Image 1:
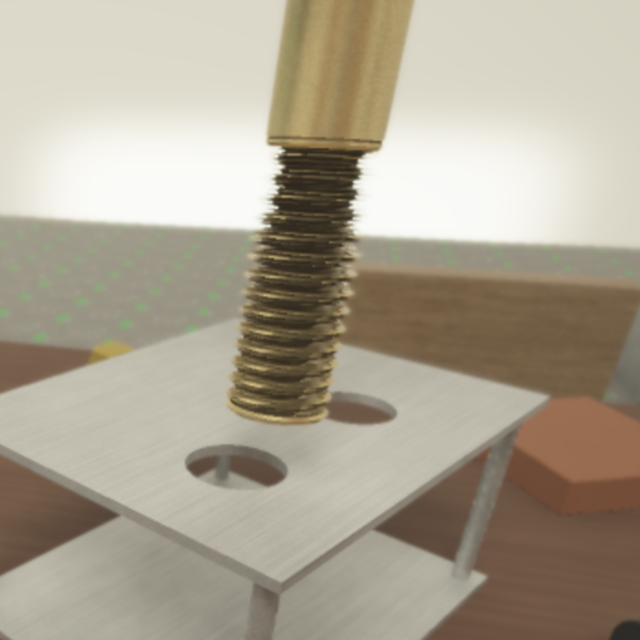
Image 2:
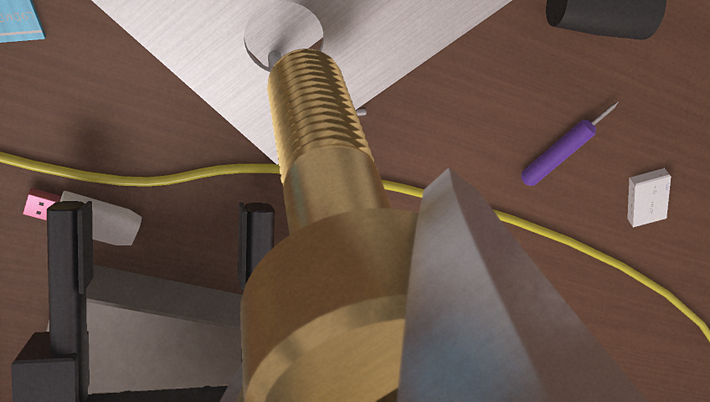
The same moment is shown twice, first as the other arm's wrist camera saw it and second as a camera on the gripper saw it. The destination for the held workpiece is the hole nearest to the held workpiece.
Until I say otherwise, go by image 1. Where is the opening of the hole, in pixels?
[235, 466]
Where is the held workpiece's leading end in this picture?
[274, 411]
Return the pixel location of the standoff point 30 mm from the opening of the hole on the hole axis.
[254, 324]
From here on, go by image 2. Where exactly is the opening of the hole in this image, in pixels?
[284, 39]
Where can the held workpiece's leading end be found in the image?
[305, 82]
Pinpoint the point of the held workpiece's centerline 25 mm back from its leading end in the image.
[317, 131]
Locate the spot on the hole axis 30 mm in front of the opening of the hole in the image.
[288, 99]
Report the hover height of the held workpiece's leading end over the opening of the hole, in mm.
14
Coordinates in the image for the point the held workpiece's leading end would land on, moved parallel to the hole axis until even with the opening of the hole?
[302, 56]
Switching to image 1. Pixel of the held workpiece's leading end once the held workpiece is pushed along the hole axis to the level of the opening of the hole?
[264, 476]
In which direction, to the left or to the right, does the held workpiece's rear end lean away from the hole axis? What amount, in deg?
2° right
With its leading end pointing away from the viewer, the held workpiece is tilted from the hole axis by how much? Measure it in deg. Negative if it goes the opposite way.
-5
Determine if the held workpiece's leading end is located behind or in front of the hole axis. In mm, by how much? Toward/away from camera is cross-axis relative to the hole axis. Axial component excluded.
3 mm in front
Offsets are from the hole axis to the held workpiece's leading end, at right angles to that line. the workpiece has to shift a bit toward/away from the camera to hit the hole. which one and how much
away, 3 mm
